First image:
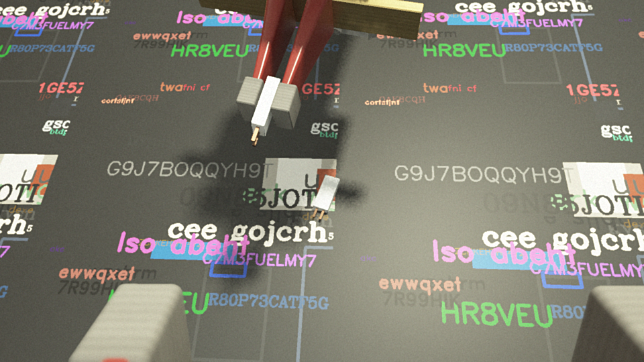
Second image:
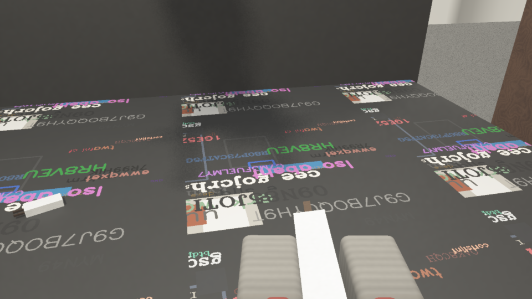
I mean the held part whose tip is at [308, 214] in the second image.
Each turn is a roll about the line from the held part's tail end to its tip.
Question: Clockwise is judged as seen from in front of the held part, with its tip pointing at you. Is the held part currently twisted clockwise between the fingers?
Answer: yes
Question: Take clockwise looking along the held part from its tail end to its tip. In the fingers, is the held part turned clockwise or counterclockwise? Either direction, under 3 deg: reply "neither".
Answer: counterclockwise
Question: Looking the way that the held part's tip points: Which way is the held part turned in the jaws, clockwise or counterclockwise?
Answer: counterclockwise
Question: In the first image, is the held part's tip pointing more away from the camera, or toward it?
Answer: toward
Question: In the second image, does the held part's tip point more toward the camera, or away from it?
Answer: away
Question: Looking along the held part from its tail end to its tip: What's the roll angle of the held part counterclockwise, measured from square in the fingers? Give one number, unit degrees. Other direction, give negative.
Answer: 8.5
